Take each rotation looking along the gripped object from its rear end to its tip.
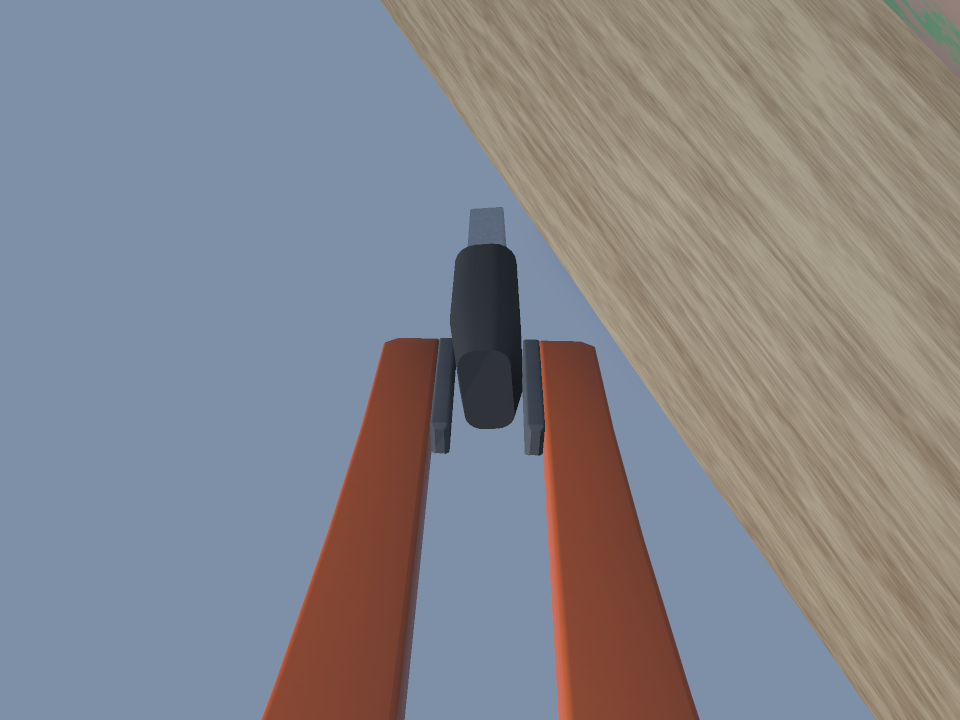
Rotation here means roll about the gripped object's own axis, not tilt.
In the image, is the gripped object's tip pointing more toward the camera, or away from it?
away
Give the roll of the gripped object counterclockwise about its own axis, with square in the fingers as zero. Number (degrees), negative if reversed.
+6
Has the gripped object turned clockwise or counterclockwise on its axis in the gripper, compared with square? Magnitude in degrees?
counterclockwise, 6°
